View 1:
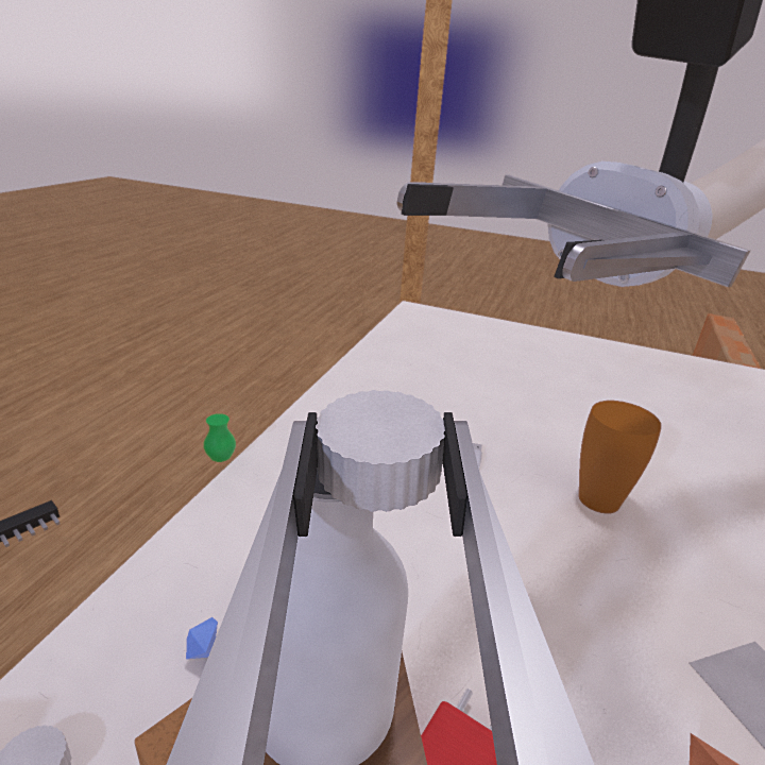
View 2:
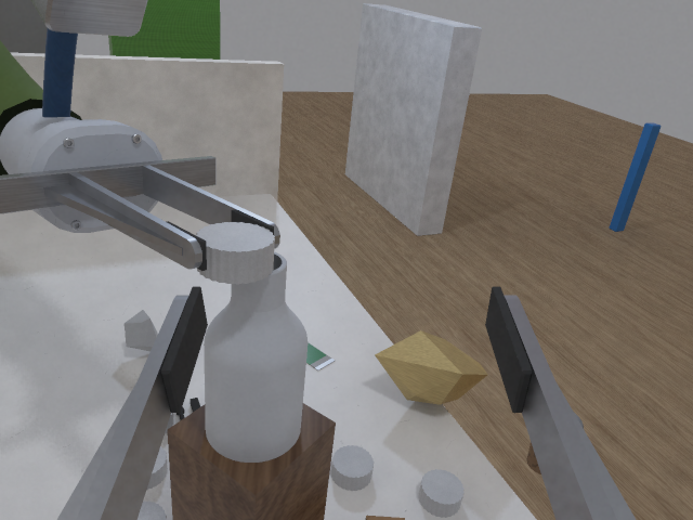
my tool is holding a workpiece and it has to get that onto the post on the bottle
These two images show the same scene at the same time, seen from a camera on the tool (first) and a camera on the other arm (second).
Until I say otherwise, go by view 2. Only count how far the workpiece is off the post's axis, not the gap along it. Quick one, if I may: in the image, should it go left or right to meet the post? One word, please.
right
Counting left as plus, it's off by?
9 mm
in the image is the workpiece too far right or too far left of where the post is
too far left
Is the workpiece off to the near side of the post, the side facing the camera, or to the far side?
near
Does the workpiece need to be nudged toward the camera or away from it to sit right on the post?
Away from it
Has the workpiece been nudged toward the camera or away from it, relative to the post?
Toward it
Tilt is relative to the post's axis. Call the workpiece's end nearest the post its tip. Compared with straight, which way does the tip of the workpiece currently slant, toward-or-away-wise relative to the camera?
Toward the camera
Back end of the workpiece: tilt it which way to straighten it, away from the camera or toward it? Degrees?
Toward the camera, 3°
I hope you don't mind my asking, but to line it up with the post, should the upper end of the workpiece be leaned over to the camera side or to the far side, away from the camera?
Camera side
